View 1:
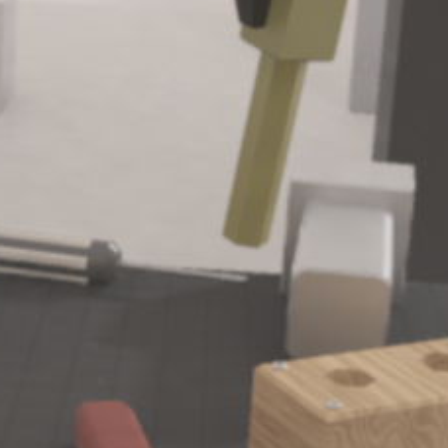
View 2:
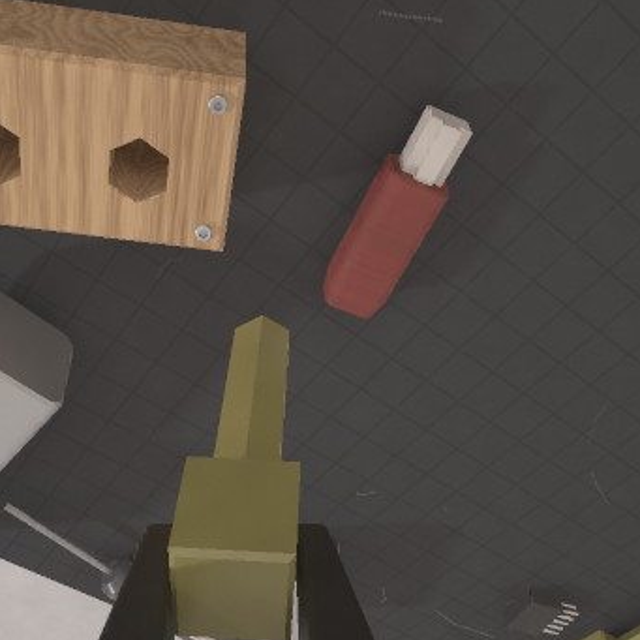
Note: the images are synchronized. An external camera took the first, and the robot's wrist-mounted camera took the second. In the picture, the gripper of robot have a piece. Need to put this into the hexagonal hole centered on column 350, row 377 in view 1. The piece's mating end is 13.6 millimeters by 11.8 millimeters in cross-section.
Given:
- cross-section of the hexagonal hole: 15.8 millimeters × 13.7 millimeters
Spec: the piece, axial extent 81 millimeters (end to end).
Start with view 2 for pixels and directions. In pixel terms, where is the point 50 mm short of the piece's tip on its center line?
(245, 479)

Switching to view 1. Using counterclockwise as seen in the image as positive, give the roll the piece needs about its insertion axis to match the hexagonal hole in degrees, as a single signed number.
-8

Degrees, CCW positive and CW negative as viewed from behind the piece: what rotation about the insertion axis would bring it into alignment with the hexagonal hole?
-8°

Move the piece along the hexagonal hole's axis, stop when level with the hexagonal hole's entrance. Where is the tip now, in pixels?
(235, 372)

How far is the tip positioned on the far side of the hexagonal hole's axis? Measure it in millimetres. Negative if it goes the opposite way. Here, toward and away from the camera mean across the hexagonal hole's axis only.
-3.7

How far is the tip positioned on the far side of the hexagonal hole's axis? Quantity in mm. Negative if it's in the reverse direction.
-3.7

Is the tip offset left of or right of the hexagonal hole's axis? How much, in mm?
left, 34.0 mm

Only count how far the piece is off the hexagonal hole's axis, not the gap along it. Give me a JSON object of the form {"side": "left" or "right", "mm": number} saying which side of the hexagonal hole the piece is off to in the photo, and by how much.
{"side": "left", "mm": 34.0}

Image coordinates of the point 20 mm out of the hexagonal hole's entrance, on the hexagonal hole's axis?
(356, 313)

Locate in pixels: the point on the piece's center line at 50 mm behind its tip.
(281, 72)

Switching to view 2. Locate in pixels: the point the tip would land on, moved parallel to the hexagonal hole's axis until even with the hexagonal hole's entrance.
(259, 245)

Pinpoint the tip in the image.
(262, 342)

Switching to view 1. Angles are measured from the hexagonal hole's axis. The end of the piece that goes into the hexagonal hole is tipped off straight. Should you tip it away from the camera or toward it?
toward

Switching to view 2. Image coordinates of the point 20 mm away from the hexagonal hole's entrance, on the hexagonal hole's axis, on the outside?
(132, 214)

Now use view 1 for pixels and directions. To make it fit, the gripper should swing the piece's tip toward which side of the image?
Right

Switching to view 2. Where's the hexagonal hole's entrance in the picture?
(138, 171)

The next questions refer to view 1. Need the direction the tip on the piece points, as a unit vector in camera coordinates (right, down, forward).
[-0.22, 0.91, 0.36]

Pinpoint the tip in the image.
(244, 239)
